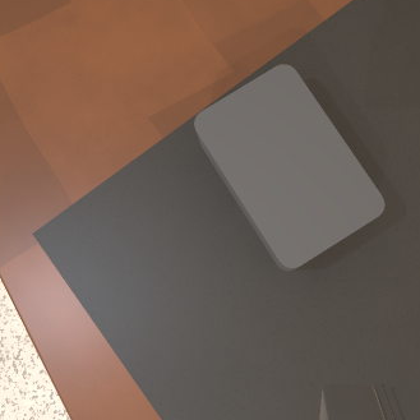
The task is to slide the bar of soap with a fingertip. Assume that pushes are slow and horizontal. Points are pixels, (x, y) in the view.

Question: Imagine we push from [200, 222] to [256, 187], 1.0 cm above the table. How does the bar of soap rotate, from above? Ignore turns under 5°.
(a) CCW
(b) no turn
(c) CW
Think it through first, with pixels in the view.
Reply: In the view, it goes mostly right.
The center of mass is at [286, 170].
The push's line passes through the center of mass.
Pushing right, through the center of mass, slides it with almost no turn.
Answer: b
